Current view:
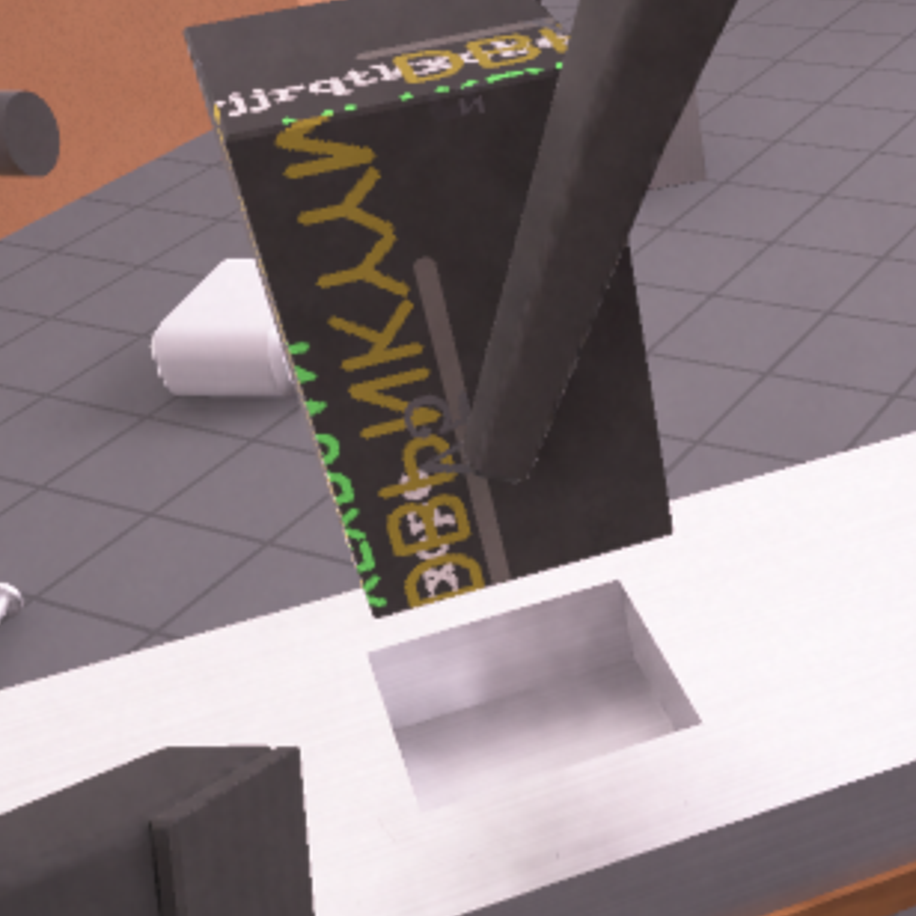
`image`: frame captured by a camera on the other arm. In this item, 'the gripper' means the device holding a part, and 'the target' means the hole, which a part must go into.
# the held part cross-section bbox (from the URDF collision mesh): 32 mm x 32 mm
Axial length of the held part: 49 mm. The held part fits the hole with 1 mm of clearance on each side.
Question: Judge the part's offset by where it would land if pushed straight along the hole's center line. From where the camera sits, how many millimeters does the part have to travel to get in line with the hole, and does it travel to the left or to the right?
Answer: 1 mm, to the left
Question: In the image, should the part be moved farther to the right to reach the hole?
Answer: No
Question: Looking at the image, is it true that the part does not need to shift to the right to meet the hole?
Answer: Yes
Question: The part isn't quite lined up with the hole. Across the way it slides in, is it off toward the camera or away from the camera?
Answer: toward
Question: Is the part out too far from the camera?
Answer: No
